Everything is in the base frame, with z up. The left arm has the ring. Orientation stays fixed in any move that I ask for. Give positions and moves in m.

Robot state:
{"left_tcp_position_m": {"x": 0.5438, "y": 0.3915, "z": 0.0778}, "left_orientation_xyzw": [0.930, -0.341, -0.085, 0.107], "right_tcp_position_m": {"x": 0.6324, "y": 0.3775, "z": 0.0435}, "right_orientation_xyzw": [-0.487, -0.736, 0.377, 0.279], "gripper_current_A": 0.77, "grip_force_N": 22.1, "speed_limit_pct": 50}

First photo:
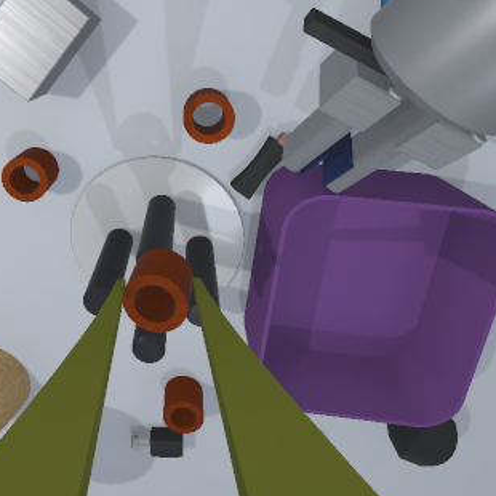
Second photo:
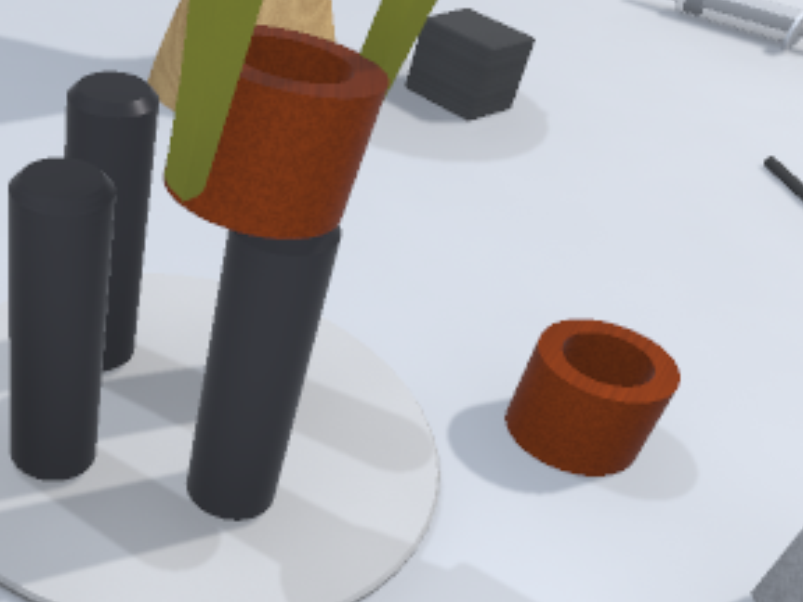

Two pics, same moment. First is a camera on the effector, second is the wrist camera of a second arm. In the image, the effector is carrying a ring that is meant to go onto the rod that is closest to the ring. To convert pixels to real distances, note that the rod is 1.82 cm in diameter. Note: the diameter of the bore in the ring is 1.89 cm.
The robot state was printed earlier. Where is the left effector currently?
{"x": 0.5438, "y": 0.3915, "z": 0.0778}
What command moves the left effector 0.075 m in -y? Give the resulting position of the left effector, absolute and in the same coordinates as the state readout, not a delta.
{"x": 0.5438, "y": 0.3165, "z": 0.0778}
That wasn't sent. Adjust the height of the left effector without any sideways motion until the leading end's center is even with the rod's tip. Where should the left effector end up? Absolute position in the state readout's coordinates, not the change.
{"x": 0.5438, "y": 0.3915, "z": 0.0745}
